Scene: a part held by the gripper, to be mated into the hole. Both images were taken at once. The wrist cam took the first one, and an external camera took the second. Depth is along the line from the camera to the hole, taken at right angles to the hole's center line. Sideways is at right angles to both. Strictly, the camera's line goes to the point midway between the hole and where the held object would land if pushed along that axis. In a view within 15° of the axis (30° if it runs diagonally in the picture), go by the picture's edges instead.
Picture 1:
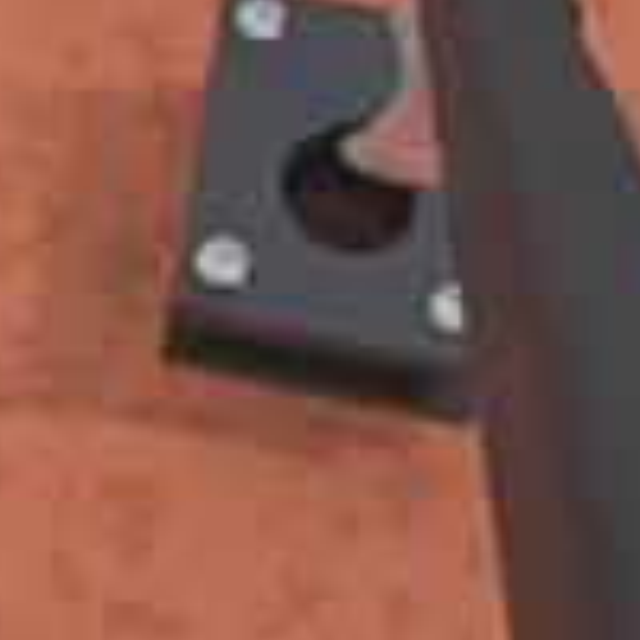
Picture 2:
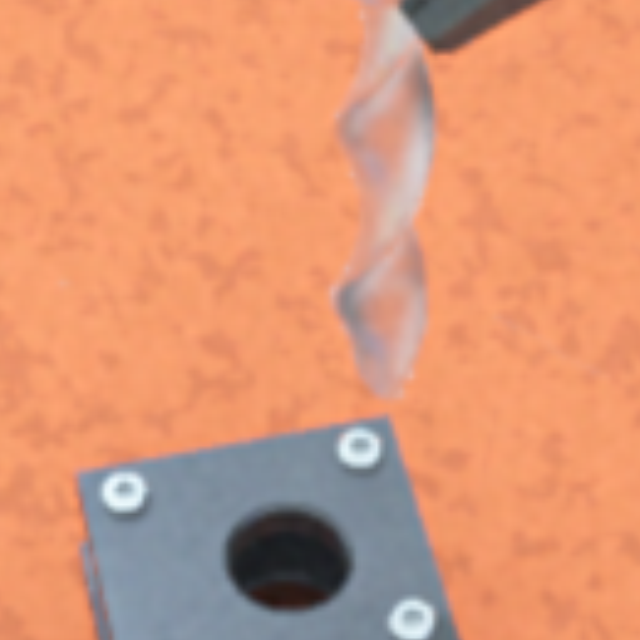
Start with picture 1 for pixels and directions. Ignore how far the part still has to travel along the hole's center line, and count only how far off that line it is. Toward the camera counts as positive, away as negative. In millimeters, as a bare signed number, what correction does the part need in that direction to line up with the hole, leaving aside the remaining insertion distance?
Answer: -10.4
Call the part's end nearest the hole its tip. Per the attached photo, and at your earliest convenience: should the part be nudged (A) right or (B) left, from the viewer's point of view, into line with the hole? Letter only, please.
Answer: B
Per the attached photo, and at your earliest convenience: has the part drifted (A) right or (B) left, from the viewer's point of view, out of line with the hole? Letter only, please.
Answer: A
